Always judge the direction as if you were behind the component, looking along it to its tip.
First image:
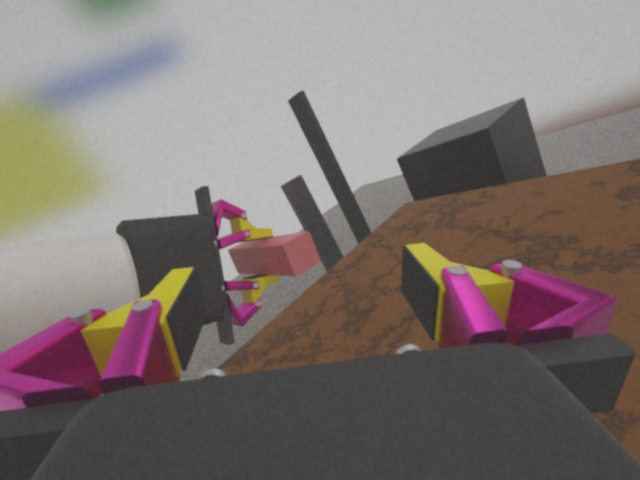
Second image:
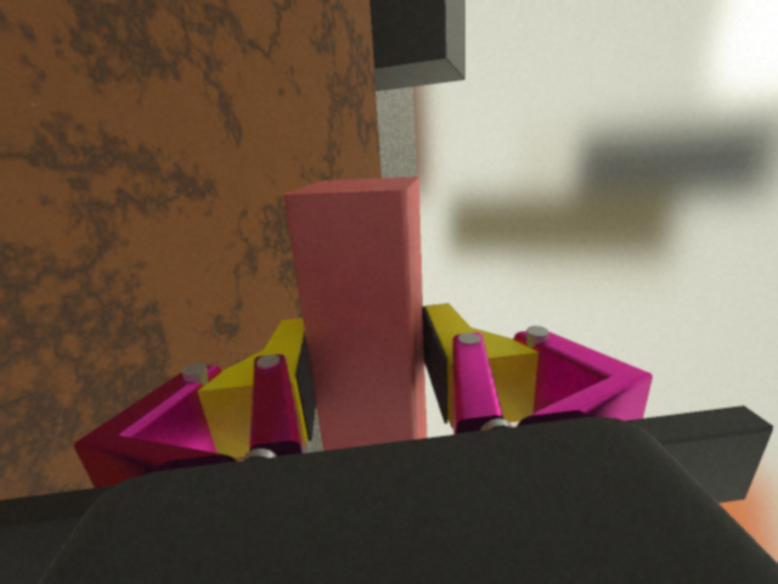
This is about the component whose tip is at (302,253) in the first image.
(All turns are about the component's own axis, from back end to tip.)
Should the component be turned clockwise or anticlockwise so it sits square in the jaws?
anticlockwise

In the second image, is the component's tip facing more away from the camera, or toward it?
away
